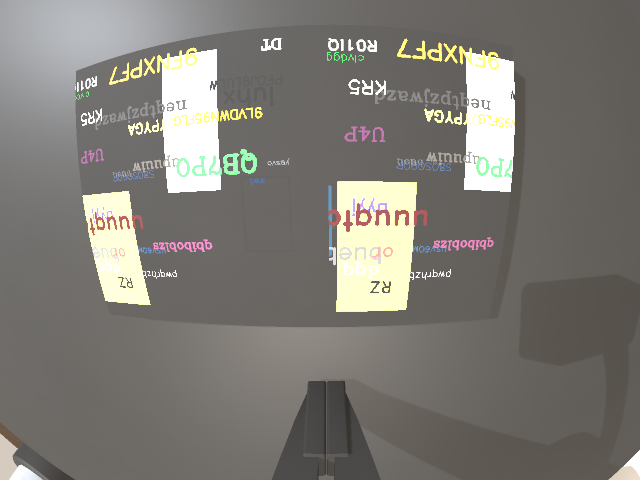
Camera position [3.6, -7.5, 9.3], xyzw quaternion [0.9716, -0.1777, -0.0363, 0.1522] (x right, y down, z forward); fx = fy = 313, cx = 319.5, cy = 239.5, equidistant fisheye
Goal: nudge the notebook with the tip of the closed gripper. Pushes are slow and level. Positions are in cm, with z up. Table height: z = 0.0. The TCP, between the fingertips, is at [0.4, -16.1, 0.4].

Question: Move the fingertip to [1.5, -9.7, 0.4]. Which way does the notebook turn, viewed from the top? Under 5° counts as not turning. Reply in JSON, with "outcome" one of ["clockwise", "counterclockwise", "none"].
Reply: {"outcome": "none"}
